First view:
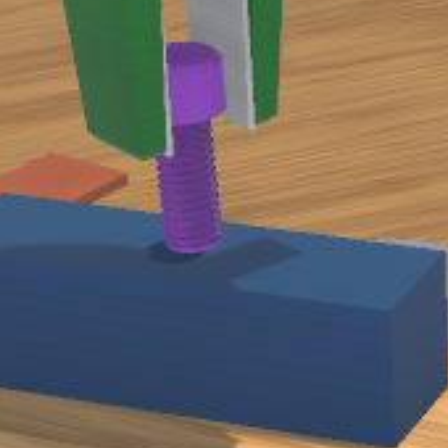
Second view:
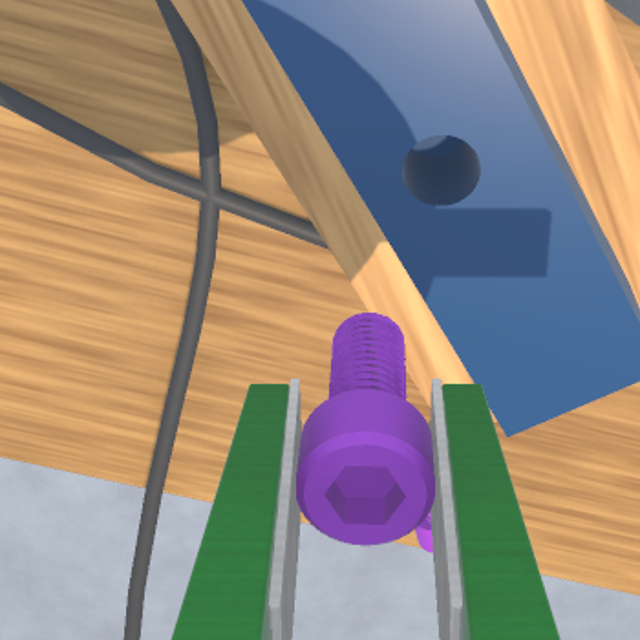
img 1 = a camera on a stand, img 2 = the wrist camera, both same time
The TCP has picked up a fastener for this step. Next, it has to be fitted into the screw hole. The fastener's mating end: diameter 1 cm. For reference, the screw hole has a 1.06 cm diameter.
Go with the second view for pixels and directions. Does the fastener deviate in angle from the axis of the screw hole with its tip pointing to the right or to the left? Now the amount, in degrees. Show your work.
Tip at [368, 342]
30 mm back along its center line: [365, 480]
If it were straight, that would be at [369, 490]
The difference has a component of 3.1 px to the left
At about 8.94 px/mm, that's 3.1 / 8.94 = 0.3 mm
Its back end leans asin(0.3 / 30) = 1° that way, so its tip points to the right
=> 1° right
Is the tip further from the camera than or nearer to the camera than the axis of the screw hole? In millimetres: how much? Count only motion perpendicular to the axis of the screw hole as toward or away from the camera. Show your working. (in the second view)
The second view: tip at [368, 342], screw hole at [441, 171]
The first view: tip at [194, 242], screw hole at [175, 250]
Let g be the gap along the axis, d the offset away from the second view's camera, and s the offset to the right in the second view
s ≈ -11.2 mm
In the second view it looks 21.6 mm out along the axis: 0.42 g + 0.9 d + 0.08 s = 21.6
In the first view it looks 1.3 mm out along the axis: 0.92 g - 0.31 d + 0.25 s = 1.3
Solving: g = 11.1 mm, d = 19.8 mm
=> 19.8 mm further
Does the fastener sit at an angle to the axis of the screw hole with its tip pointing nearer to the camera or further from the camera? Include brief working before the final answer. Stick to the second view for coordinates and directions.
If it were straight, the fastener would be seen about 33° from end-on
It's seen about 31° from end-on
Its back end leans 33 - 31 = 2° nearer to the camera, so its tip points further from the camera
=> further
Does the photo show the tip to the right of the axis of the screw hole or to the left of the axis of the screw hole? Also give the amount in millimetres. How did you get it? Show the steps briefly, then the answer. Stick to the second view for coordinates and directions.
Tip at [368, 342], screw hole at [441, 171]
Gap along the axis ≈ 11.1 mm
Pushed straight in, it lands at [368, 299]
Its miss has a component of 80.7 px to the left
Scale that way ≈ 7.17 px/mm
Offset = 80.7 / 7.17 = 11.3 mm
=> 11.3 mm left
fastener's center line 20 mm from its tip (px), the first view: [182, 128]
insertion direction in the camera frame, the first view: [0.02, 0.89, 0.45]
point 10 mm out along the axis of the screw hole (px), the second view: [446, 204]
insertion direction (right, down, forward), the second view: [0.00, -0.46, 0.89]
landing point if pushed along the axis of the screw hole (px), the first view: [199, 302]
